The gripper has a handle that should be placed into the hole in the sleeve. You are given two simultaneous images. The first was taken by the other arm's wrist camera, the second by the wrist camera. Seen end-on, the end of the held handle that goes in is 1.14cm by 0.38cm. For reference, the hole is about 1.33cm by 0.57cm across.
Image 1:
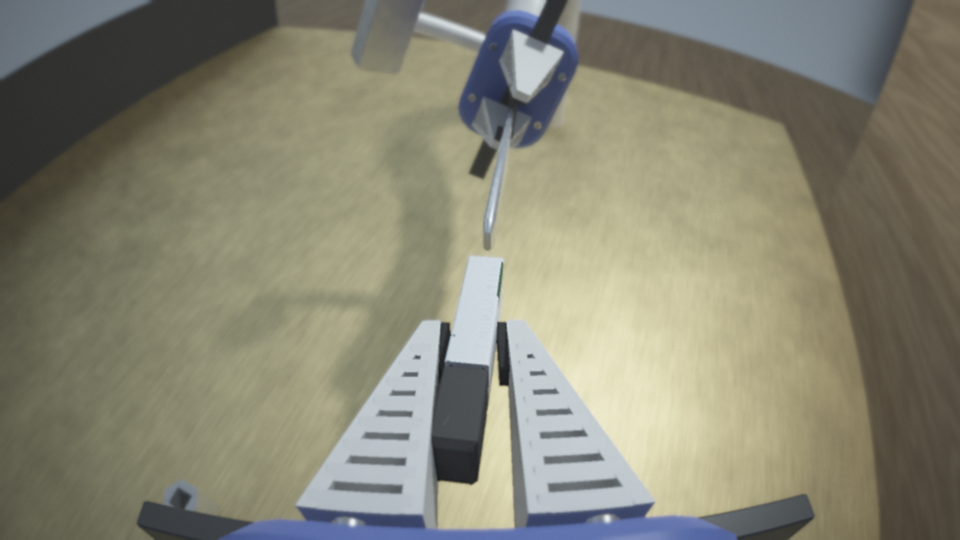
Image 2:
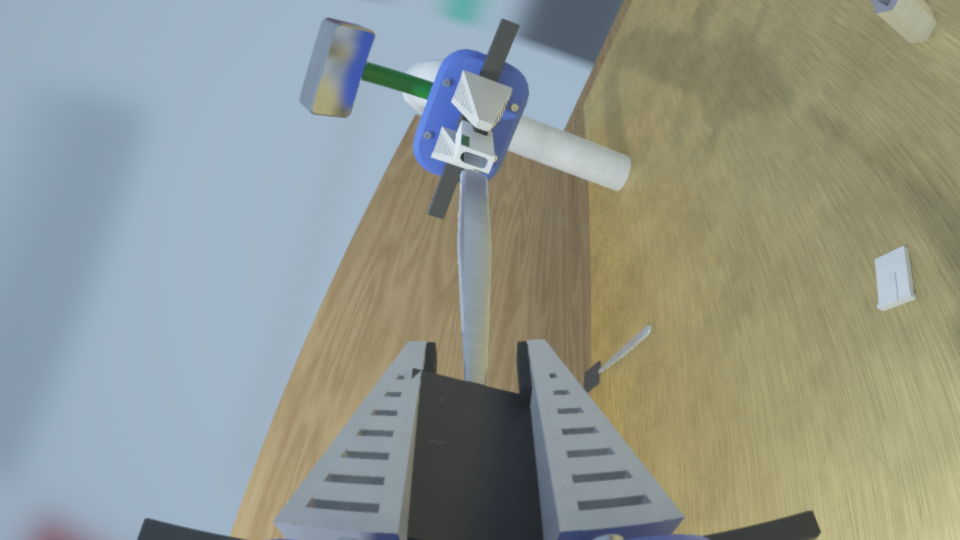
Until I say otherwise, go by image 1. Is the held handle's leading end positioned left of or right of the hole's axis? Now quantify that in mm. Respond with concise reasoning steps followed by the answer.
Leading end at [487, 241], hole at [485, 282]
Gap along the axis ≈ 17.8 mm
Pushed straight in, it lands at [480, 279]
Its miss has a component of 6.0 px left
Scale that way ≈ 3.72 px/mm
Offset = 6.0 / 3.72 = 1.6 mm
Answer: 1.6 mm left
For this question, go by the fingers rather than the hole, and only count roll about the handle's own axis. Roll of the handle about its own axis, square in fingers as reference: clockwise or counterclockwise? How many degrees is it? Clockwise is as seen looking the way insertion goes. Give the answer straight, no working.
21° clockwise
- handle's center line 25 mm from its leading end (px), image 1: [495, 200]
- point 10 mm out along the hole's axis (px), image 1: [489, 259]
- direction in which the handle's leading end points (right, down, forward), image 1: [-0.12, 0.61, -0.78]
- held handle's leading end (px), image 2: [474, 173]
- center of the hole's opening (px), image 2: [474, 160]
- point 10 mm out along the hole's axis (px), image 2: [474, 169]
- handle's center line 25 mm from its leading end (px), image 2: [474, 201]
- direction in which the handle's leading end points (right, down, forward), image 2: [-0.01, -0.58, 0.81]
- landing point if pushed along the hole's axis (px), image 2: [474, 156]
